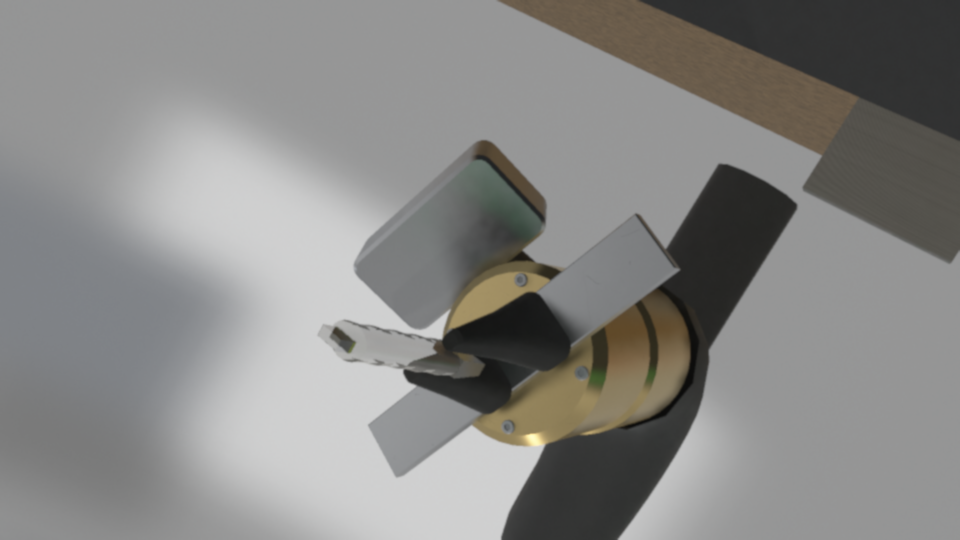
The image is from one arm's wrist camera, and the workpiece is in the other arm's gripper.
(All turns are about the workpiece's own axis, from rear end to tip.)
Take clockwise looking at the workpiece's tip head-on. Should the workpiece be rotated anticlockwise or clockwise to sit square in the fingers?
clockwise
